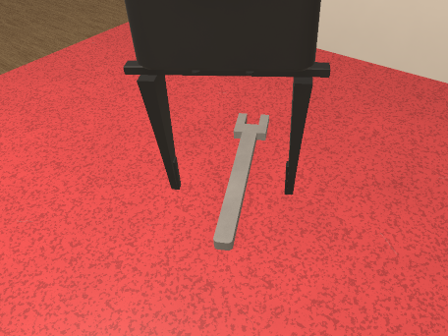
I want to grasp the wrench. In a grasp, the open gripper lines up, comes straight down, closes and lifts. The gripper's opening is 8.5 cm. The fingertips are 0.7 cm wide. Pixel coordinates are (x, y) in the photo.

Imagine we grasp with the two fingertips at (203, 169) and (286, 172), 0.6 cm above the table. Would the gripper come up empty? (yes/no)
no
